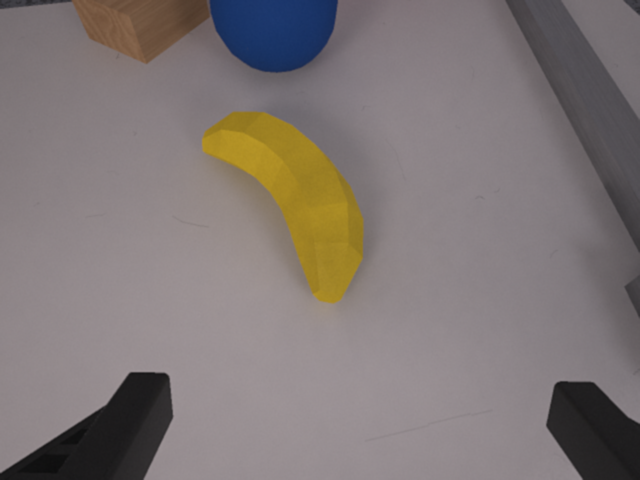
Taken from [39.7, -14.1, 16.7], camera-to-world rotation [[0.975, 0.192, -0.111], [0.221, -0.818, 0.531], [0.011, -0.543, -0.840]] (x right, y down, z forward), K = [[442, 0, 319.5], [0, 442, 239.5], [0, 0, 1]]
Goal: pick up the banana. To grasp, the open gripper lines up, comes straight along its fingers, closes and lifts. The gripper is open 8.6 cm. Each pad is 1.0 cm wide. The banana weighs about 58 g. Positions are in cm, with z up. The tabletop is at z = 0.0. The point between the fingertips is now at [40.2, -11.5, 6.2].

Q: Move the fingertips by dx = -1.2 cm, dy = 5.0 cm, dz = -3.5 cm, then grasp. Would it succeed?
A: No.

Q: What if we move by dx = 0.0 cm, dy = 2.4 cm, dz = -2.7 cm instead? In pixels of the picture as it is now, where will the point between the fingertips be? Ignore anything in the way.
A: [365, 344]

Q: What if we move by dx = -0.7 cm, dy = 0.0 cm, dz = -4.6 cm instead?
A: [325, 429]

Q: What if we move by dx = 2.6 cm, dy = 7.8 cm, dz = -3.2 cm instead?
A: [457, 227]

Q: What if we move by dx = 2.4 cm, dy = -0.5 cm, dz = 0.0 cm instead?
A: [468, 450]

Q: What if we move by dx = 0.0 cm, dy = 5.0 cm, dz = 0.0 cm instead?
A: [390, 224]

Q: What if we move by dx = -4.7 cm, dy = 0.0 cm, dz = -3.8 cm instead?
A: [201, 394]

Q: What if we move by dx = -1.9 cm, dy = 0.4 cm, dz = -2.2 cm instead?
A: [289, 390]
